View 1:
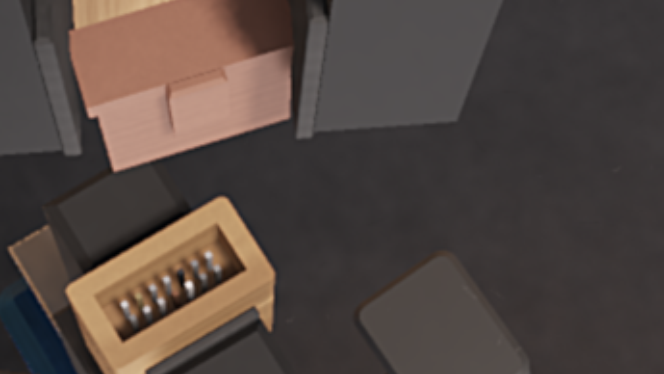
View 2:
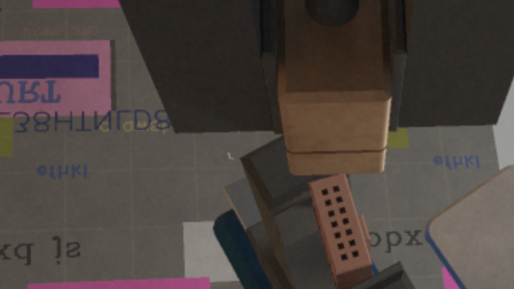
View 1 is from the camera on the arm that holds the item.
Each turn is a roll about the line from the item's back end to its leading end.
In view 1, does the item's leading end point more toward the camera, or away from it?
Away
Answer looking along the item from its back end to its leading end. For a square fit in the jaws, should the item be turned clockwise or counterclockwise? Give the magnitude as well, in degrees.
Clockwise, 13°
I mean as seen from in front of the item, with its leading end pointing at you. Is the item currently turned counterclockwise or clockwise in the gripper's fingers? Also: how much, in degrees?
Clockwise, 13°
